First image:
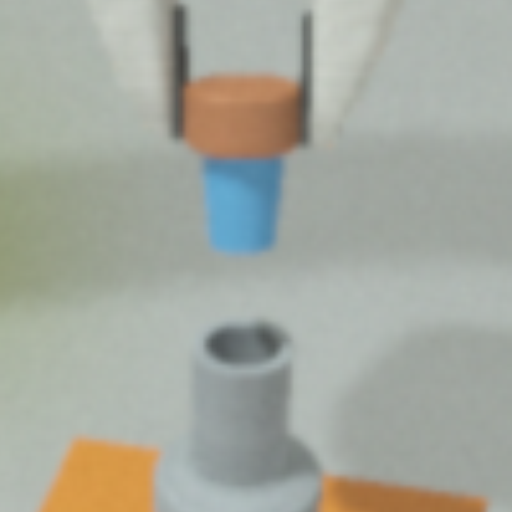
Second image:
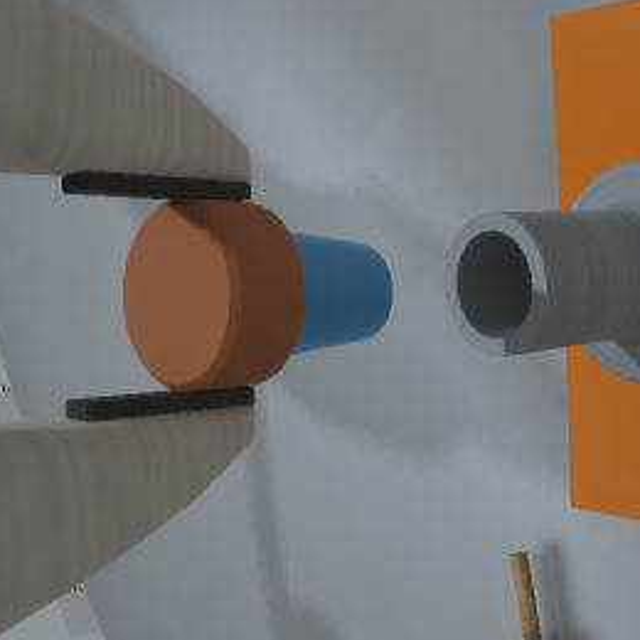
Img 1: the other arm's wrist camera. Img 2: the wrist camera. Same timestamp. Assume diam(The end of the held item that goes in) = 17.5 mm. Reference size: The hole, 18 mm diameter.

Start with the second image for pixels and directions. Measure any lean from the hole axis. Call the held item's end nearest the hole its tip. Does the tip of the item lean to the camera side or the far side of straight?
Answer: It leans to the far side, by 10.4°.
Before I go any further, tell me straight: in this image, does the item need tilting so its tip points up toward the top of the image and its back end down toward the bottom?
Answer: Yes
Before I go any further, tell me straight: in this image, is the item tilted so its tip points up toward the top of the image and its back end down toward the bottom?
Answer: No
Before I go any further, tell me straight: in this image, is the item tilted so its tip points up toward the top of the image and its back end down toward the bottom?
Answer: No
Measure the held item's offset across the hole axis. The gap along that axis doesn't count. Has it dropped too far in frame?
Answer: No
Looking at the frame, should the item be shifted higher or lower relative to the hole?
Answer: Lower
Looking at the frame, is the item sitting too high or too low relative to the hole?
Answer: Too high
